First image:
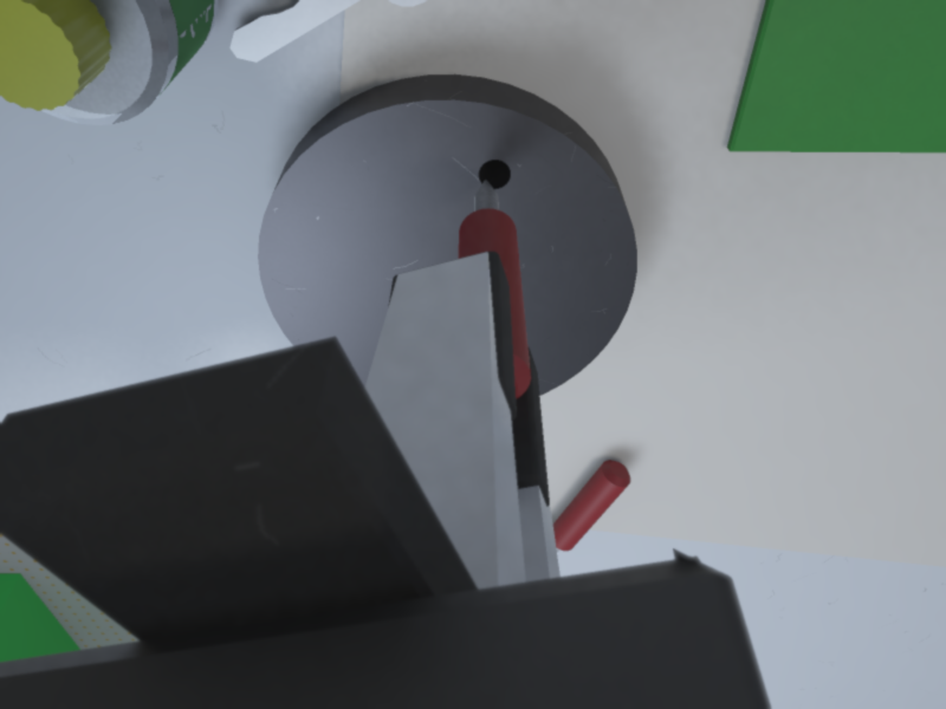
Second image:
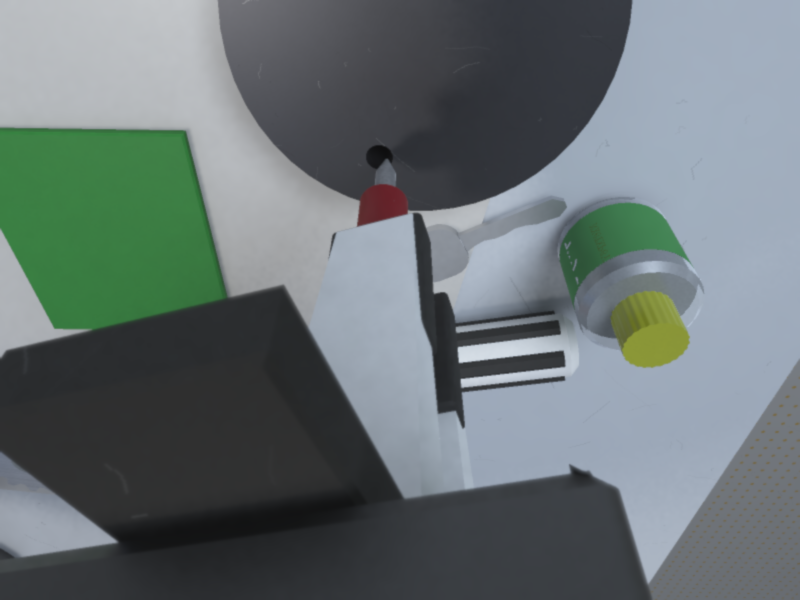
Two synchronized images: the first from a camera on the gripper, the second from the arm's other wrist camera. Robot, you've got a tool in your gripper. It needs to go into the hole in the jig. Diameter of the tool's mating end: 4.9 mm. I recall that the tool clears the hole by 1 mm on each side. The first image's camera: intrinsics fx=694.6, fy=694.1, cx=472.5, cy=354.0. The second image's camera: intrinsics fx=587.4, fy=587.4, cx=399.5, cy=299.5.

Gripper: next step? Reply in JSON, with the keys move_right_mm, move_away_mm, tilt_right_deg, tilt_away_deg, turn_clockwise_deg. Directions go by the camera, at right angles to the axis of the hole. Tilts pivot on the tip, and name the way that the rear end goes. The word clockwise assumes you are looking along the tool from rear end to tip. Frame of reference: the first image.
{"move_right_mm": 2.0, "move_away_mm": -0.4, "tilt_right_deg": 0, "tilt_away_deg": 0, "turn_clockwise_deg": 0}
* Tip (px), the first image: (485, 181)
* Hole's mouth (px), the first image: (494, 174)
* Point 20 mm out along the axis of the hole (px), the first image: (497, 223)
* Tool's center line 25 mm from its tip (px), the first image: (488, 245)
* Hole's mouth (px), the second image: (379, 157)
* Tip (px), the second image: (386, 160)
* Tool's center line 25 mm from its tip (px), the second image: (383, 215)
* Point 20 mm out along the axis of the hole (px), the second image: (375, 199)
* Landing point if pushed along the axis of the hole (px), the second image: (387, 155)
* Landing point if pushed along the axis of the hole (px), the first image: (485, 176)
